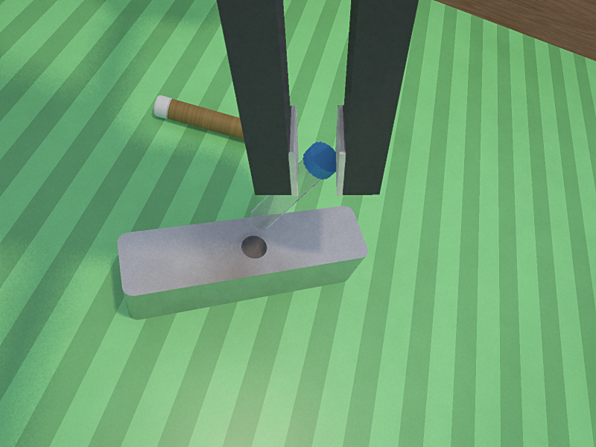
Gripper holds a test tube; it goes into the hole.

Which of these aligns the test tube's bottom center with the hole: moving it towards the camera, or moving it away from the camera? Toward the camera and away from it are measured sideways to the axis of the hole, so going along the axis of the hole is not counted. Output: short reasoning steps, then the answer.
Bottom at (259, 219), hole at (254, 247)
Gap along the axis ≈ 11.0 mm
Pushed straight in, it lands at (256, 231)
Its miss has a component of 15.3 px away from the camera
Scale that way ≈ 1.84 px/mm
Offset = 15.3 / 1.84 = 8.3 mm
=> towards

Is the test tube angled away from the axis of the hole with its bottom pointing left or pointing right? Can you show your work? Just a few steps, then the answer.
Bottom at (259, 219)
50 mm back along its center line: (321, 160)
If it were straight, that would be at (281, 149)
The difference has a component of 42.4 px right
At about 2.69 px/mm, that's 42.4 / 2.69 = 15.8 mm
Its top leans asin(15.8 / 50) = 18° that way, so its bottom points left
=> left

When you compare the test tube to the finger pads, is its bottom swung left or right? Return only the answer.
left
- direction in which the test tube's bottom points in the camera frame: [-0.53, 0.44, 0.73]
